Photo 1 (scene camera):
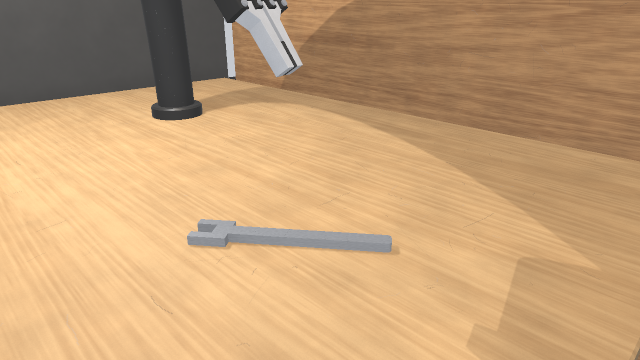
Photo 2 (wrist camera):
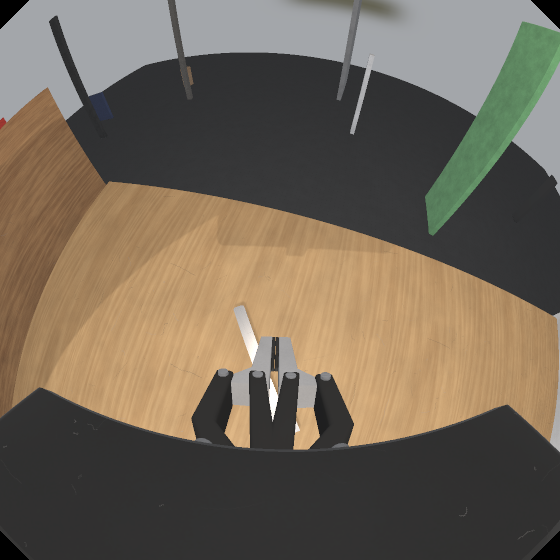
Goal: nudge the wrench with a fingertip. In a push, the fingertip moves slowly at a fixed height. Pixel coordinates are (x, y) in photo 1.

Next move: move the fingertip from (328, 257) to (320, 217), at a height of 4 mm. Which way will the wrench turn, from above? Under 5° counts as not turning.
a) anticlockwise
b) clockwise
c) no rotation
a
